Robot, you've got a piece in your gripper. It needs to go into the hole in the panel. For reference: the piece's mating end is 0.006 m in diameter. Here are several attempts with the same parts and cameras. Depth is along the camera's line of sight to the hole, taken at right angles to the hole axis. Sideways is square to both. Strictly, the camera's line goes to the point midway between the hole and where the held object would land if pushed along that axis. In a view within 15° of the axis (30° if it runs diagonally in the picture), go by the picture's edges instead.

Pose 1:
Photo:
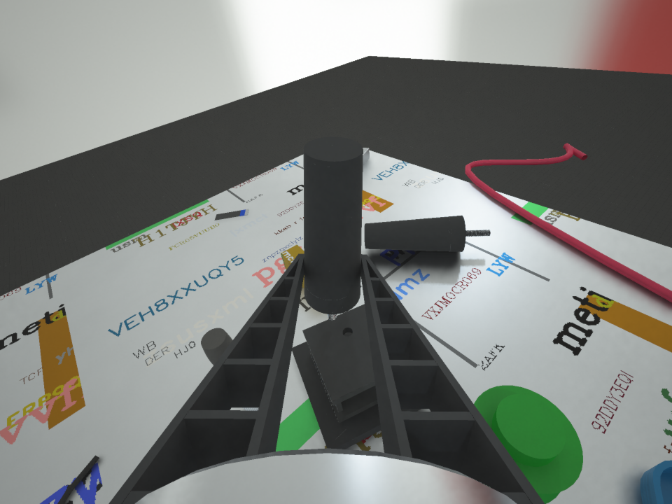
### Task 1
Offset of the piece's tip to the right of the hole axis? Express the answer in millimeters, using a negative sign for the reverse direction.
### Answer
-7.6

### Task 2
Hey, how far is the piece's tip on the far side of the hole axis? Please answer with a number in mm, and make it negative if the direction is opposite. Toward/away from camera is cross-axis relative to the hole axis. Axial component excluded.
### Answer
8.9

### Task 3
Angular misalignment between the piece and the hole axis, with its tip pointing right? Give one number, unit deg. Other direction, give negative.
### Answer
-8.0

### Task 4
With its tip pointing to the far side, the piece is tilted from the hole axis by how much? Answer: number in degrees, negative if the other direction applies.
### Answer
1.6

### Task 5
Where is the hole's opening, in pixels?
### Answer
[347, 331]

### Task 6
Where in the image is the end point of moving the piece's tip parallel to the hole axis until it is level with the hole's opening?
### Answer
[333, 322]

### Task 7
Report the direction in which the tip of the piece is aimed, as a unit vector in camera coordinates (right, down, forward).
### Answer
[-0.01, 0.75, 0.66]

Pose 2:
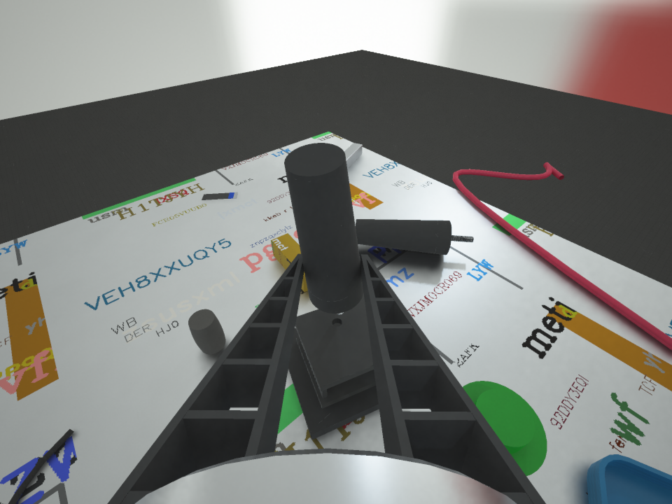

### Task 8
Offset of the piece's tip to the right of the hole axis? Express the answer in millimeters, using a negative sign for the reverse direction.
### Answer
1.6

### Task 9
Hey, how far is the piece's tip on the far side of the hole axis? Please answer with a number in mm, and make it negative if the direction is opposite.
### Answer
4.2

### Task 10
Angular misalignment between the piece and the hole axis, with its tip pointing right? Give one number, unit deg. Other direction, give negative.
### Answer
5.1

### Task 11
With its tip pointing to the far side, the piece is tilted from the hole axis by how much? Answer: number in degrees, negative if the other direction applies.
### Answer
4.9

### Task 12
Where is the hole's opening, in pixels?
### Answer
[337, 322]

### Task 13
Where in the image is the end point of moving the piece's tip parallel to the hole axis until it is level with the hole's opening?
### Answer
[339, 317]

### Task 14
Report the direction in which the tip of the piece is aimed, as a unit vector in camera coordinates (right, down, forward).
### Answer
[0.10, 0.68, 0.73]

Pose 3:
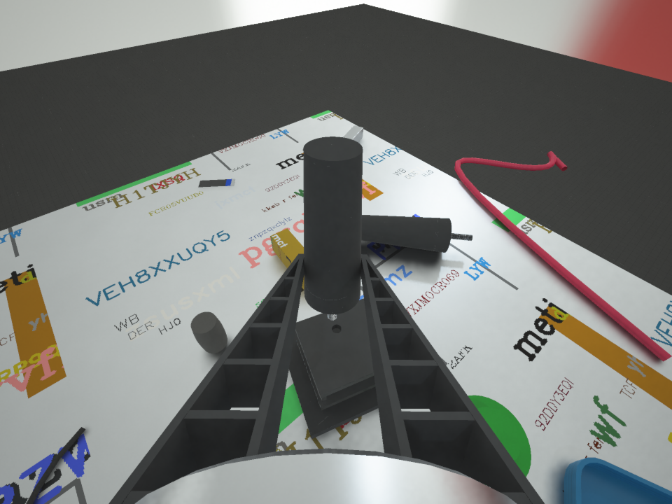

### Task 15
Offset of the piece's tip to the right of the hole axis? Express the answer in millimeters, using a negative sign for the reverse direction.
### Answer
-3.0

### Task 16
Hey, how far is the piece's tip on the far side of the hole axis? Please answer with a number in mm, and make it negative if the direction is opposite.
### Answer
0.4

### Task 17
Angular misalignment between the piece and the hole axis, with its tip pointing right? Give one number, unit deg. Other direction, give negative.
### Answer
0.2

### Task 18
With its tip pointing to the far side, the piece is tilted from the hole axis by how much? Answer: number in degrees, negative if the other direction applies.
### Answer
-7.1

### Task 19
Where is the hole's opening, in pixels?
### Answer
[336, 328]

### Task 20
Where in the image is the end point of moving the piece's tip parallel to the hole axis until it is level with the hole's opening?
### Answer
[332, 328]

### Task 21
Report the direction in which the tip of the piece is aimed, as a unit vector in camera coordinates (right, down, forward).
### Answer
[-0.01, 0.75, 0.66]

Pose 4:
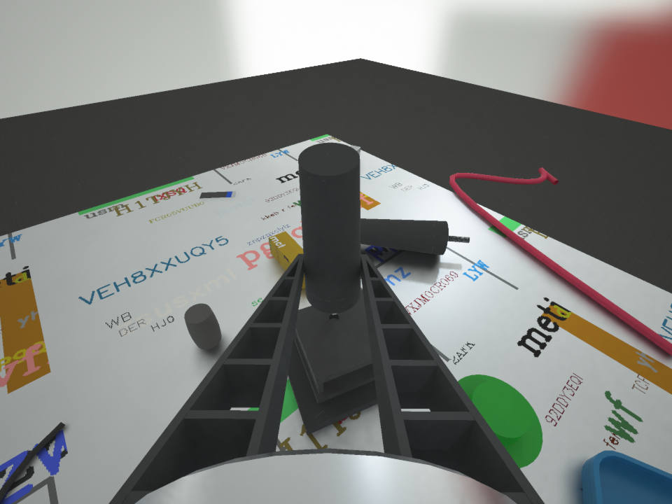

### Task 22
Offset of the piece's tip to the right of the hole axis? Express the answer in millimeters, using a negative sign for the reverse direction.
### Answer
-0.2

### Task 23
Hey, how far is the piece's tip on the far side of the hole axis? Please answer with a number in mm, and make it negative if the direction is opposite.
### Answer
2.1

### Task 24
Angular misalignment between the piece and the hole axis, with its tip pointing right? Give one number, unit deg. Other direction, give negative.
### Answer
1.4

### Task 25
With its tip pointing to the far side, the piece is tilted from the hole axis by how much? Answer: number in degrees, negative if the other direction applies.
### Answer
6.2

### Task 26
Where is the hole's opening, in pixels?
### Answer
[334, 317]

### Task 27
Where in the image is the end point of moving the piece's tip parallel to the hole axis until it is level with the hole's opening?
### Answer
[333, 314]

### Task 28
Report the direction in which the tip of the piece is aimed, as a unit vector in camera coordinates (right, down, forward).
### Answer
[0.01, 0.68, 0.74]

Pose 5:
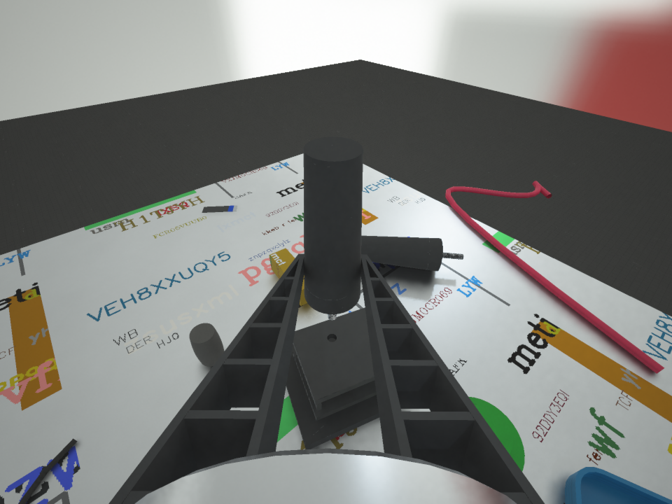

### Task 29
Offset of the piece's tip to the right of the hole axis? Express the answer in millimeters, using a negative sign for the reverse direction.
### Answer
0.0

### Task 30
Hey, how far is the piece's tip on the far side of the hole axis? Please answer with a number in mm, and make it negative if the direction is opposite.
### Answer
0.0

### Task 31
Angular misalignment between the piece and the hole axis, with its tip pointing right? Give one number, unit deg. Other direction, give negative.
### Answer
0.0

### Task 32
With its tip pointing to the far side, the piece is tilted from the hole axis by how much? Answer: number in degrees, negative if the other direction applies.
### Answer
0.0

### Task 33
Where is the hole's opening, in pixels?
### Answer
[332, 337]

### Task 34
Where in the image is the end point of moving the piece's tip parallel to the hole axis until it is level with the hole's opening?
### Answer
[332, 337]

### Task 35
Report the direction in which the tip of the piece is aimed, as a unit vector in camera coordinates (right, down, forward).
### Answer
[-0.01, 0.75, 0.66]

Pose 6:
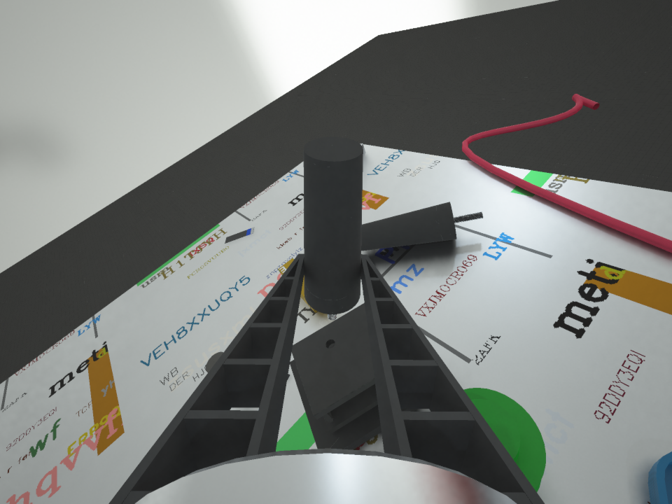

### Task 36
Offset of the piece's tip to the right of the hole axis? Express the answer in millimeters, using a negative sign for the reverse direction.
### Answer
10.3

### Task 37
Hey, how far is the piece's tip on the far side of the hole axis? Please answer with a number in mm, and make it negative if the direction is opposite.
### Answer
6.2

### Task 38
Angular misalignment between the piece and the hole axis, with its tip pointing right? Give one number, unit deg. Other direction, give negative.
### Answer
-18.7

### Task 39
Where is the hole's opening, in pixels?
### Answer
[330, 343]

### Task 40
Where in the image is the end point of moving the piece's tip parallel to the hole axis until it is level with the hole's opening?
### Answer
[339, 328]

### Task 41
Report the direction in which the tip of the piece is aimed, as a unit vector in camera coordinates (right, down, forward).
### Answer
[-0.01, 0.75, 0.66]

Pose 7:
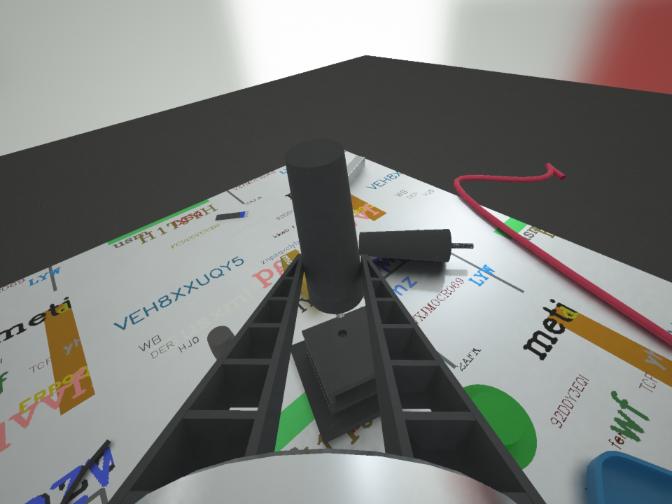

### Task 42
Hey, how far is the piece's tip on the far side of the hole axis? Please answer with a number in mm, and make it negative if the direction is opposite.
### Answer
-3.0

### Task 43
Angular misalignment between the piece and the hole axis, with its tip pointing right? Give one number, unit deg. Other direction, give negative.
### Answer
1.7

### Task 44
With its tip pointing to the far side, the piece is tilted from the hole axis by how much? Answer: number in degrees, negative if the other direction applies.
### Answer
1.9

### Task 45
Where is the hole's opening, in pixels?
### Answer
[342, 333]

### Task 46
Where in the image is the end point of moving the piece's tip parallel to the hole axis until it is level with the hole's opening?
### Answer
[342, 337]

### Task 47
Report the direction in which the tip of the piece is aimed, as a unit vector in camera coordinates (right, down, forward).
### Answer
[0.10, 0.72, 0.68]

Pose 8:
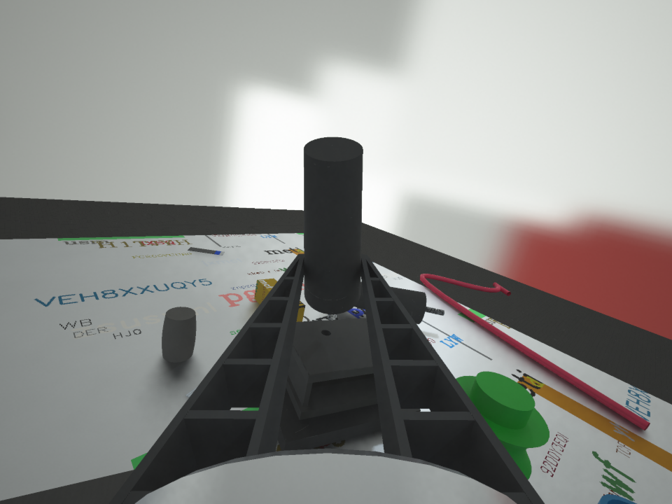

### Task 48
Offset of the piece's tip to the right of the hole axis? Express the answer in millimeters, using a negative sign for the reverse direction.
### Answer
1.6

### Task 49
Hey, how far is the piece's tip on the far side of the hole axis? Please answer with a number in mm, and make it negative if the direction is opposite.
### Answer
2.1

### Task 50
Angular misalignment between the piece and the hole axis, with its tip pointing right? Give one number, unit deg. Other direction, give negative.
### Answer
7.5

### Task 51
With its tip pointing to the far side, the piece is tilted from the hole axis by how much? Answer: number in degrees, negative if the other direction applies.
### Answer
25.8

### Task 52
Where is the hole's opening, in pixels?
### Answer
[326, 332]

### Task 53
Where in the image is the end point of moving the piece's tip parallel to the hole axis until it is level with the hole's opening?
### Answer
[328, 331]

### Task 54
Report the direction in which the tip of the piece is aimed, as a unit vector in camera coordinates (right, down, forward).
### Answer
[-0.01, 0.75, 0.66]
